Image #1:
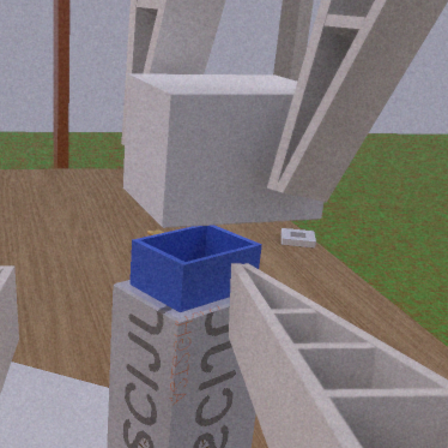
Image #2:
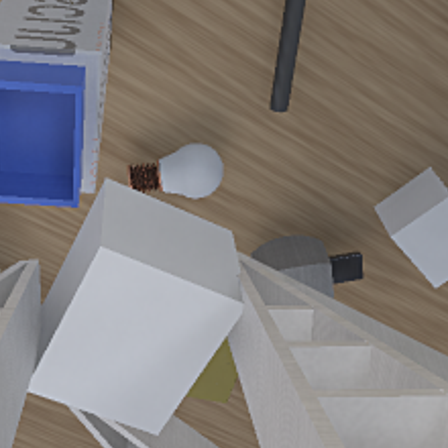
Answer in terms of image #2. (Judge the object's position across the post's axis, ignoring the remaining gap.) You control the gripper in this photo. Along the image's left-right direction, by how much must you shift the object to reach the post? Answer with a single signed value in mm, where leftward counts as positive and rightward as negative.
+23 mm
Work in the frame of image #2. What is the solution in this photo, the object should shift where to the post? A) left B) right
A
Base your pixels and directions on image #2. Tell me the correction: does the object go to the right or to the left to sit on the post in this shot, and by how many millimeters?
To the left, 23 millimeters
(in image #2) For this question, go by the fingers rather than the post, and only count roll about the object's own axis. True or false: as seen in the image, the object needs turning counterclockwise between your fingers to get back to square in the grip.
True
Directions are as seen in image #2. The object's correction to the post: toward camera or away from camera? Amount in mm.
Toward camera, 14 mm.
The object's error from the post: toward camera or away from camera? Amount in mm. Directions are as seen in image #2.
Away from camera, 14 mm.
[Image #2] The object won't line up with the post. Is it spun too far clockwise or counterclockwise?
It's spun 21° too far clockwise.
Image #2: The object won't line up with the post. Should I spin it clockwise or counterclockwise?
Spin it 21° counterclockwise.
